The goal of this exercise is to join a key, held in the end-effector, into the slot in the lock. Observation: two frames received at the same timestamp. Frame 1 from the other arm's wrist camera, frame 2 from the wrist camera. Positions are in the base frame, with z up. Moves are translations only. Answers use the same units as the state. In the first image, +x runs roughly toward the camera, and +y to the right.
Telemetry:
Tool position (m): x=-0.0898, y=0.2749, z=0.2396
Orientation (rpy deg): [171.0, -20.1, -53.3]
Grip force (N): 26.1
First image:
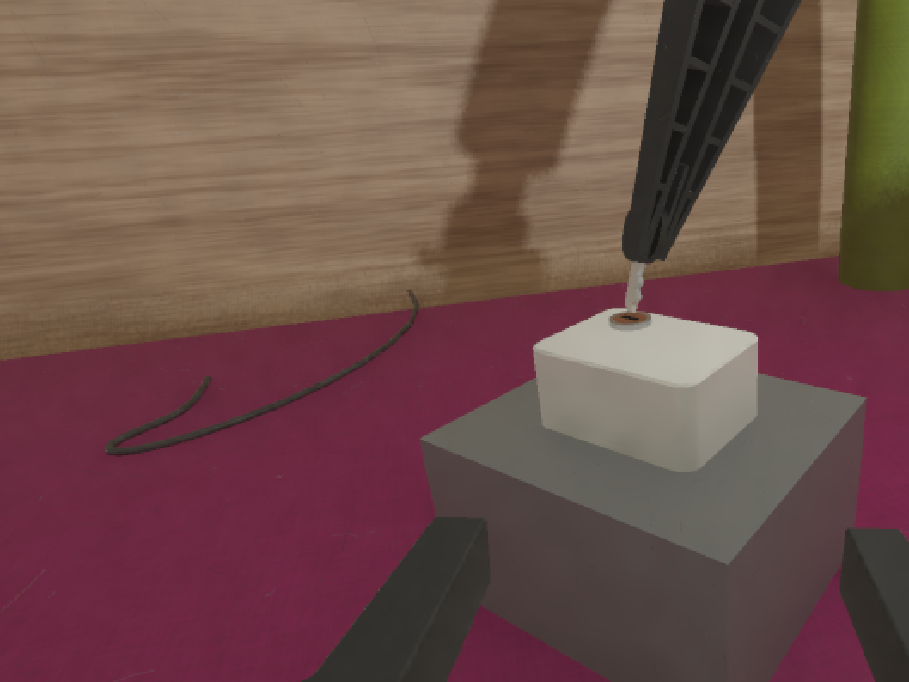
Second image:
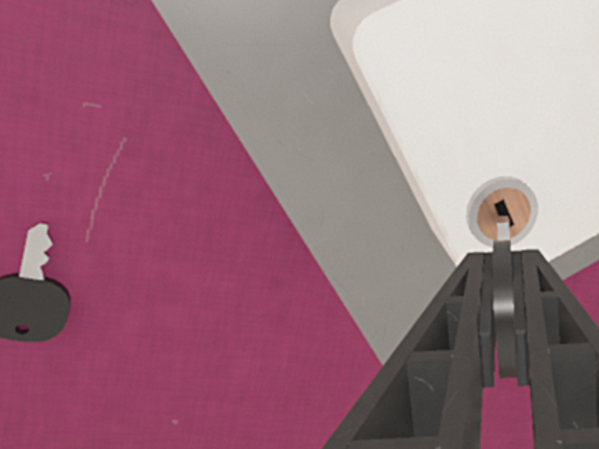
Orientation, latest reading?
[171.0, -20.1, -53.3]
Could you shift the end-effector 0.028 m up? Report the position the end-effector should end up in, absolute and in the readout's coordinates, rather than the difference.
x=-0.0898, y=0.2749, z=0.2676
